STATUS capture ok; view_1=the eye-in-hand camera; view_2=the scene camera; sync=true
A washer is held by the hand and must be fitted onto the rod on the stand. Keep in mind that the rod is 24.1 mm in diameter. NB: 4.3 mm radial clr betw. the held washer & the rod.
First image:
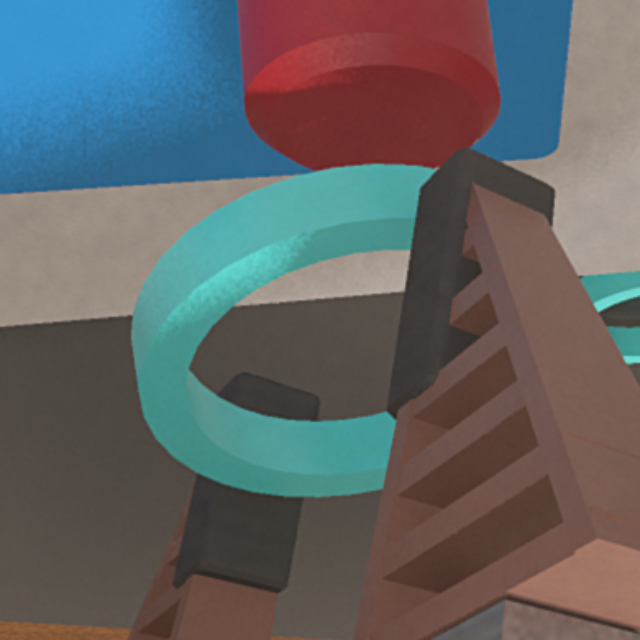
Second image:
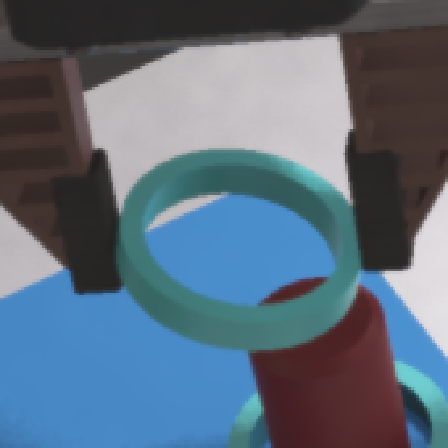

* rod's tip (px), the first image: (377, 126)
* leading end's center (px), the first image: (356, 317)
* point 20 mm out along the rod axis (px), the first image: (397, 312)
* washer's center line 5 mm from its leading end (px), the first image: (366, 355)
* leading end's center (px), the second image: (237, 263)
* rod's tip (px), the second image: (312, 319)
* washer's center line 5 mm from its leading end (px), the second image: (241, 241)
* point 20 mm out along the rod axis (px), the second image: (293, 235)
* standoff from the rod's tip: 15.7 mm
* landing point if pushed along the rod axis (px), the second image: (254, 328)
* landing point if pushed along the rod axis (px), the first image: (343, 178)
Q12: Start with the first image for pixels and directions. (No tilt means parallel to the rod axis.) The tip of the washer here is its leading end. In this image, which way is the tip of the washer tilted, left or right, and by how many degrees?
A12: Left, 7 degrees
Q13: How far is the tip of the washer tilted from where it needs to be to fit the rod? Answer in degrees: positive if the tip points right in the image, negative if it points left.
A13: -7°
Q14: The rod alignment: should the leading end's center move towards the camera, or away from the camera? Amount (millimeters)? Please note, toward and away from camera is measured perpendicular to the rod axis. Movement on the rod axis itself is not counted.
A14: towards, 9.4 mm
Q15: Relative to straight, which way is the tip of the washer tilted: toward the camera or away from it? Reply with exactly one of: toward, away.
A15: away
